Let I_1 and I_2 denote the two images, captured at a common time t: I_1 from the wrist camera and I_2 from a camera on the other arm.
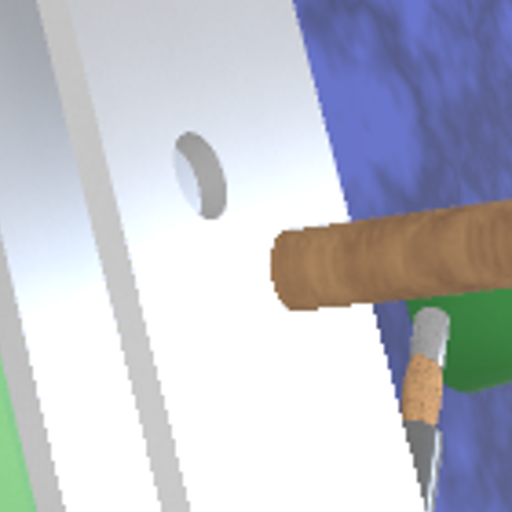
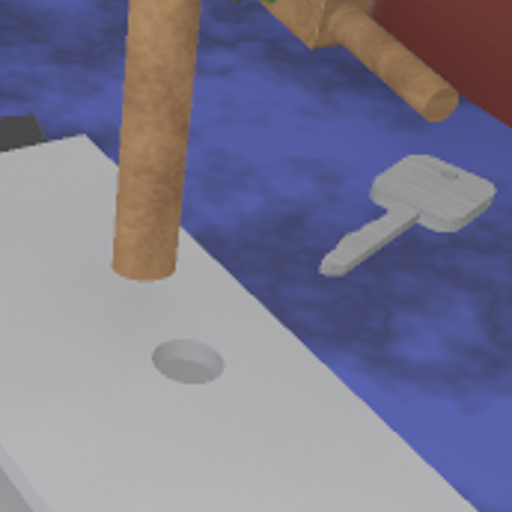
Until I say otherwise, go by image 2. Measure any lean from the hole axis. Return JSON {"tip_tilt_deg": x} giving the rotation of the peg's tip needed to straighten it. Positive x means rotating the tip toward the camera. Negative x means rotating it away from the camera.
{"tip_tilt_deg": -8}
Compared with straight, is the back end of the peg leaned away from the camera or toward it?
Away from the camera
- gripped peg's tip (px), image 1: (291, 271)
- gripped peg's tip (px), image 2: (143, 266)
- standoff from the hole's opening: 8.0 mm
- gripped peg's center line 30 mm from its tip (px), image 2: (160, 65)
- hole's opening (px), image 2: (188, 361)
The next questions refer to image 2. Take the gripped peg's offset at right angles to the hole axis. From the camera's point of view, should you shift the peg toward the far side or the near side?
The near side
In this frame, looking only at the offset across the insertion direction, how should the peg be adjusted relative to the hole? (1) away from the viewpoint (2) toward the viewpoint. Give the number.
2
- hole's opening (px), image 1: (200, 175)
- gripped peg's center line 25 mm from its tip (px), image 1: (493, 245)
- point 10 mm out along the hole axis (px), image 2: (200, 305)
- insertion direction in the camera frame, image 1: [-0.86, 0.28, 0.43]
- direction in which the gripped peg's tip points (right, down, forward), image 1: [-0.88, 0.12, 0.45]
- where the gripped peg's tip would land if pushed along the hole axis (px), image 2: (136, 310)
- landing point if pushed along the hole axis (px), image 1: (232, 289)
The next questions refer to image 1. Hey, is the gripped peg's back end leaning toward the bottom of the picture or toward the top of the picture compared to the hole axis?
down
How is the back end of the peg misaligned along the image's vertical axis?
Tilted down
